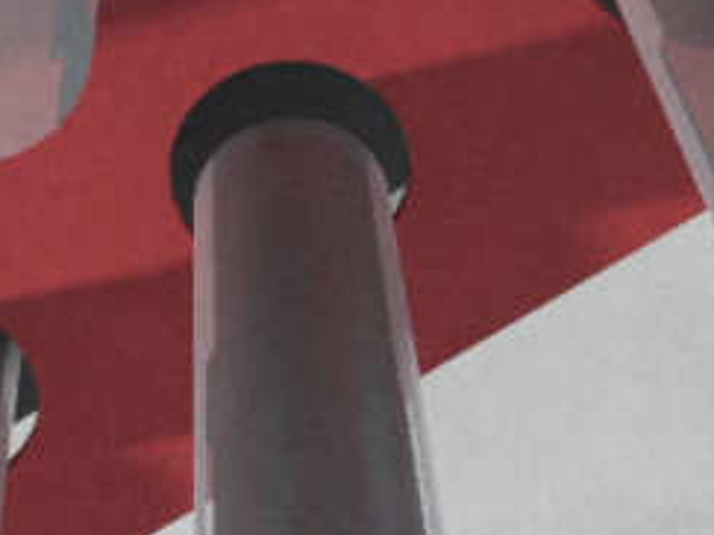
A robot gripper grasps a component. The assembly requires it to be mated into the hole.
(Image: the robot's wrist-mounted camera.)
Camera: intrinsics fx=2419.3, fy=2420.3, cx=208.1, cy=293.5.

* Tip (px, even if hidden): (291, 201)
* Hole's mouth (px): (289, 173)
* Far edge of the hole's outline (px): (298, 280)
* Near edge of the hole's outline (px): (280, 60)
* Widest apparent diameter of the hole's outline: 242 px
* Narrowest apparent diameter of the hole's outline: 219 px
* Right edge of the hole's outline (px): (410, 162)
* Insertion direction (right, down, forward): [-0.01, -0.46, 0.89]
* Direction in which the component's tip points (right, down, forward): [-0.01, -0.46, 0.89]
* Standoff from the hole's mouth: 2 mm
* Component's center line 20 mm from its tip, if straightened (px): (301, 324)
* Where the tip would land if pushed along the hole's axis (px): (290, 188)
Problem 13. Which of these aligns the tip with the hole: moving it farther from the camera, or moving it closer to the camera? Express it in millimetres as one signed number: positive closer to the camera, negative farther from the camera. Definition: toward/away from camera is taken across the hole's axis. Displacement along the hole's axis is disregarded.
1
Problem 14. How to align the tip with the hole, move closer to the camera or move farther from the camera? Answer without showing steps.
Closer
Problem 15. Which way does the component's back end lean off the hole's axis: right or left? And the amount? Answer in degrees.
0 degrees
